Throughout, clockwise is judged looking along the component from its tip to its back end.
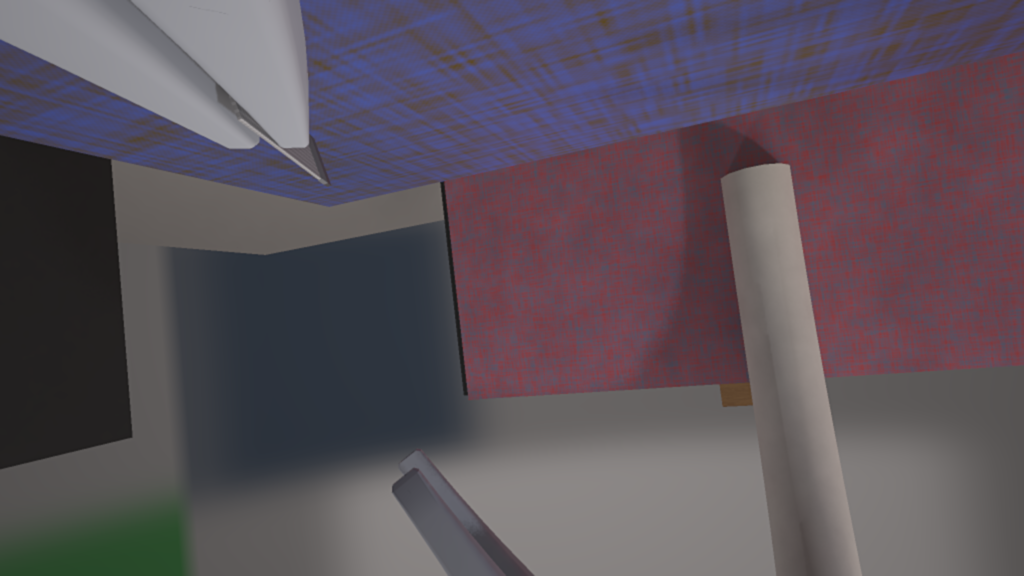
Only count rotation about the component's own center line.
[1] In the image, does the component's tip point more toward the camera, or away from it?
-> Away
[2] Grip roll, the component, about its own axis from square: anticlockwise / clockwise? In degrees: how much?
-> 18° clockwise
